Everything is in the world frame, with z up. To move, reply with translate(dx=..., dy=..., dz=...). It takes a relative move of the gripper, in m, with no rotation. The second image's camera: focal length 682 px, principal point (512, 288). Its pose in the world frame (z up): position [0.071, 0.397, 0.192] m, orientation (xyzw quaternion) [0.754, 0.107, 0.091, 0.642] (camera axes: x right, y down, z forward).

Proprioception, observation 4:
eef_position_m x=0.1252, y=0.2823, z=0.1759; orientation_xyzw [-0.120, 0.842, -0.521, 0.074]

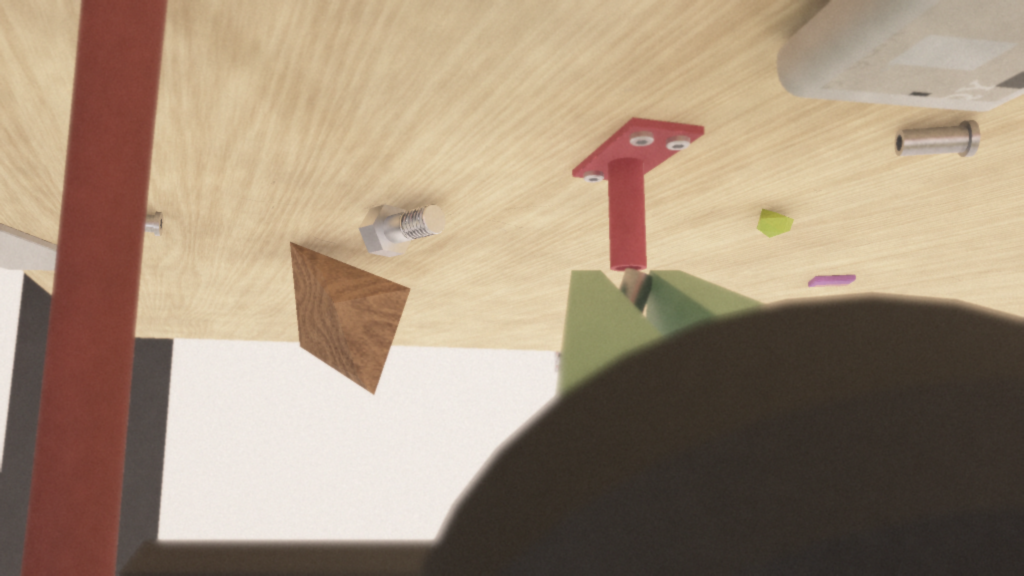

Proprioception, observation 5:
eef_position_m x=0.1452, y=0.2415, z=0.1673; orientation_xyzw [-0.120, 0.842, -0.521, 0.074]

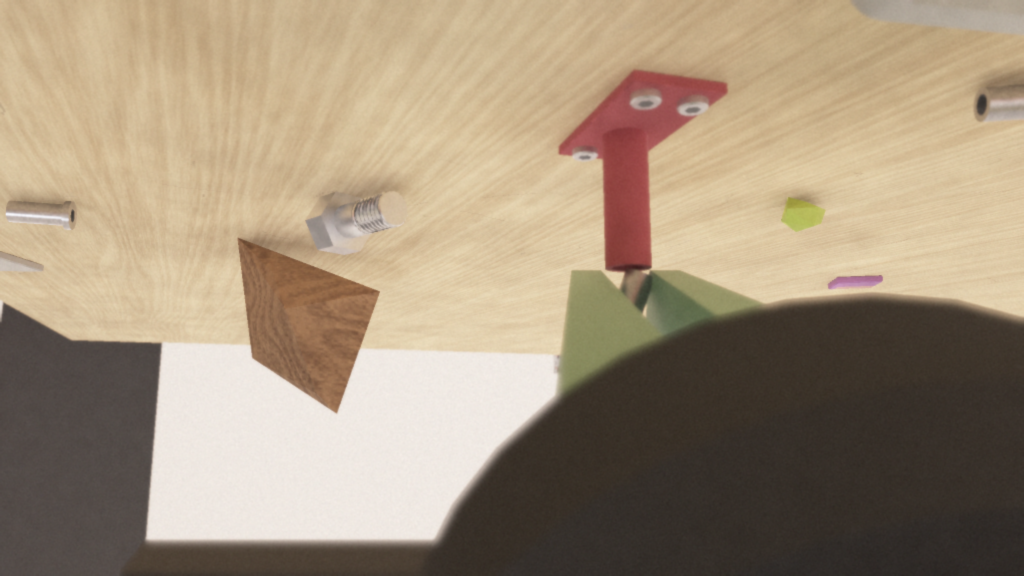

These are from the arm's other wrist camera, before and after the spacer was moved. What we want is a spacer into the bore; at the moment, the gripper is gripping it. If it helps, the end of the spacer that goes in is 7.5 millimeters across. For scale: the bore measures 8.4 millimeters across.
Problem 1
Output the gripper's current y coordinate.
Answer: 0.2415 m
